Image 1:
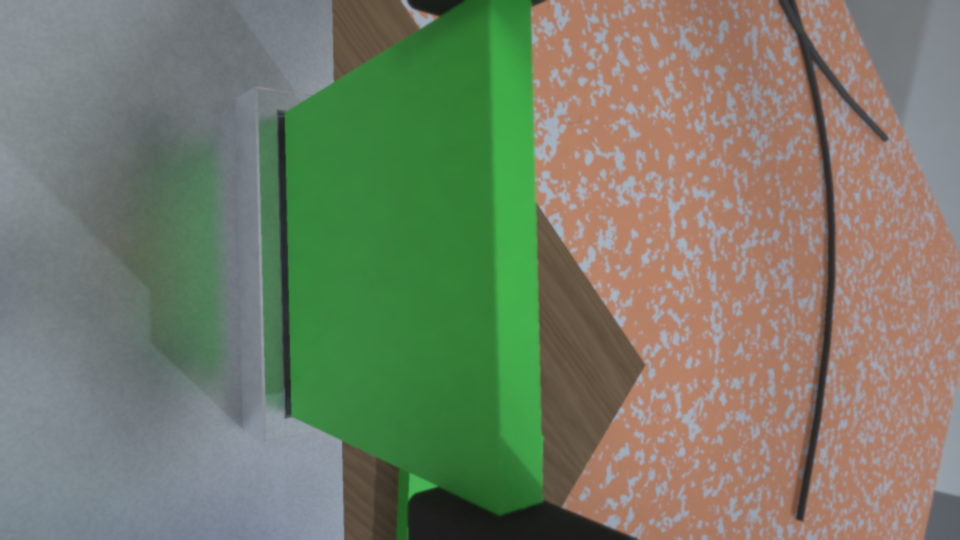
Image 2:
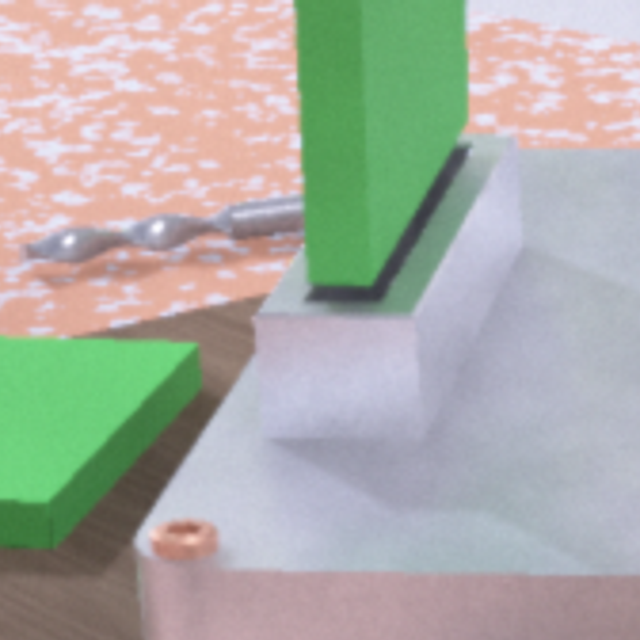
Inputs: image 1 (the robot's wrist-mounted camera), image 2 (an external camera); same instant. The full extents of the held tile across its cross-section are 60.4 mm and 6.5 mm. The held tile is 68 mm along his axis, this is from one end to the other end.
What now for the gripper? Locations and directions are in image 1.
It's lined up and straight, so guide it straight in.
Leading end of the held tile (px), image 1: (303, 264)
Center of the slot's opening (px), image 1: (299, 264)
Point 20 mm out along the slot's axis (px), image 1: (343, 263)
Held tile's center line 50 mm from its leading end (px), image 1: (436, 256)
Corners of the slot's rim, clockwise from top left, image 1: (279, 112), (312, 116), (319, 410), (286, 415)
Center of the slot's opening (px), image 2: (394, 217)
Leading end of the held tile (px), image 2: (393, 198)
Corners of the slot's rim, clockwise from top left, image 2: (409, 143), (471, 143), (377, 301), (307, 301)
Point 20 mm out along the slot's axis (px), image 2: (382, 28)
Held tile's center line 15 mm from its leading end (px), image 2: (388, 57)
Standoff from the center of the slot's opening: 2 mm
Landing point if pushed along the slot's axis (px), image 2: (394, 217)
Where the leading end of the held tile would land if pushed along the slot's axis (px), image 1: (299, 264)
